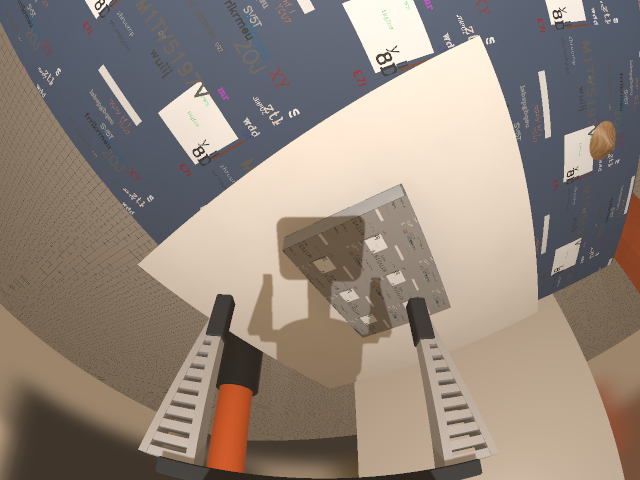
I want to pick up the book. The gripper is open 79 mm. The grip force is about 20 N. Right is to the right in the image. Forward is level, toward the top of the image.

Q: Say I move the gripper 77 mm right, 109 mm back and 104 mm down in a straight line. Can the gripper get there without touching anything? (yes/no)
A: yes
